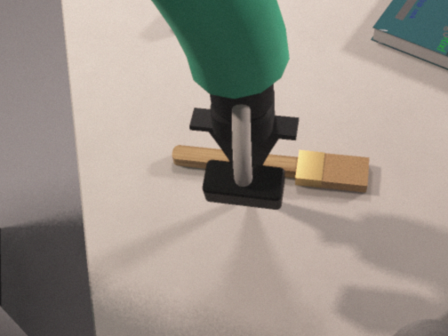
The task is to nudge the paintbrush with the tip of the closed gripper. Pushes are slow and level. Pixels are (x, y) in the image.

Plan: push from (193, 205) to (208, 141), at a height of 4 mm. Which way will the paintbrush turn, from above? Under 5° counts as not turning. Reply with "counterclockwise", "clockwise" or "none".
clockwise
